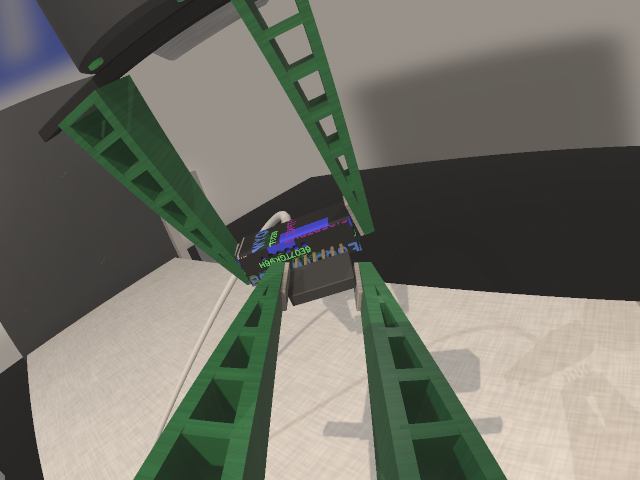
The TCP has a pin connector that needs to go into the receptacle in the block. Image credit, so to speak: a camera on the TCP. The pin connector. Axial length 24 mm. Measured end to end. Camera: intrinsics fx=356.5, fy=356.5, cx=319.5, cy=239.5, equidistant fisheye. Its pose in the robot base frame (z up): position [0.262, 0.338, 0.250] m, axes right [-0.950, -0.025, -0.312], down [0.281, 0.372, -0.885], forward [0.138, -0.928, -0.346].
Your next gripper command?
Swing the pin connector's tail end 3 degrees to the left, pivoting on its leading end. Turn it 2 degrees anticlockwise, as seen from its tail end. Move the pin connector 13.5 mm to the left and 3.8 mm away from the viewer. Then push it straight in.
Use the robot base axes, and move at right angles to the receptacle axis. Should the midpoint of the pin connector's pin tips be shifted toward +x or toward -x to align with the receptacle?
+x
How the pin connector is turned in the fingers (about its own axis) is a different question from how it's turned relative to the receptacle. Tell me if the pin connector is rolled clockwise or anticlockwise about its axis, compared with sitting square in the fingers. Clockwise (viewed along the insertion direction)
anticlockwise
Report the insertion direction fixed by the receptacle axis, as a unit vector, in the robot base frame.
[0.00, -0.99, 0.13]
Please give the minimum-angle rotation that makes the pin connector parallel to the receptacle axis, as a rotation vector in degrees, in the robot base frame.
[2, 0, -2]
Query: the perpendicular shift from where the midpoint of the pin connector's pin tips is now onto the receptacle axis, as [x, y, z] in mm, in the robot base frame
[14.0, 0.2, 1.7]
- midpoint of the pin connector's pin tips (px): [318, 251]
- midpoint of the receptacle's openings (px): [283, 251]
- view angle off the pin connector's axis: 32 degrees
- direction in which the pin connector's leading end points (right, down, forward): [-0.06, -0.51, 0.86]
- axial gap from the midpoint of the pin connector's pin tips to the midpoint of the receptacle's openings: 4.9 mm
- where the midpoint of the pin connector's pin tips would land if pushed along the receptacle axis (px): [318, 245]
